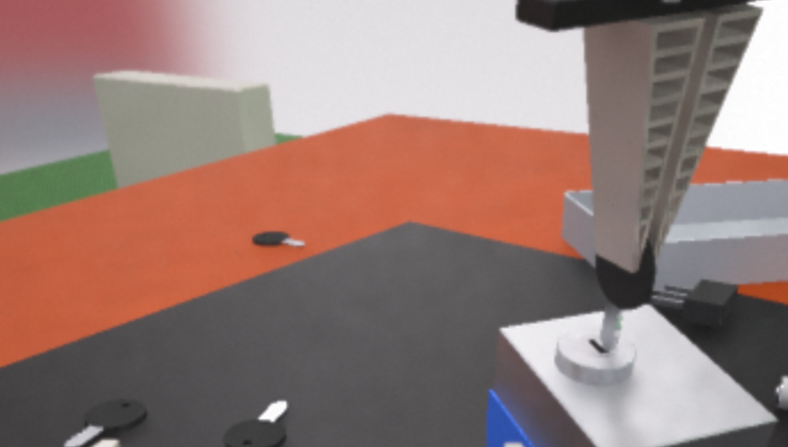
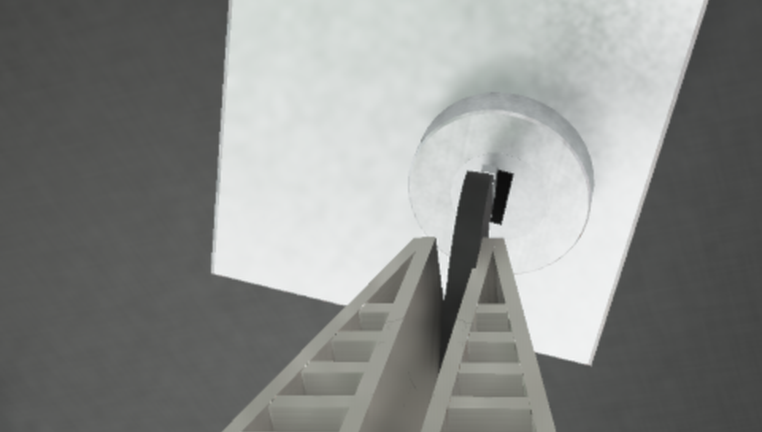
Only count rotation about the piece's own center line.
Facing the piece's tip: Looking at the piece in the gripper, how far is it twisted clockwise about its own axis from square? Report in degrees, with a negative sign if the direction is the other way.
-10
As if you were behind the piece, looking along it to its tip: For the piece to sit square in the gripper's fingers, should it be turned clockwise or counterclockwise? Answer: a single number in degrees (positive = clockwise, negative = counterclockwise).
-10
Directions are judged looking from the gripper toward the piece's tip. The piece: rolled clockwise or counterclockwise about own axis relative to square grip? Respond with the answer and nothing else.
Clockwise
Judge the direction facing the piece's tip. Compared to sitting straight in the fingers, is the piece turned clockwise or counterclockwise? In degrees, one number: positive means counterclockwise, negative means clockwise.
10
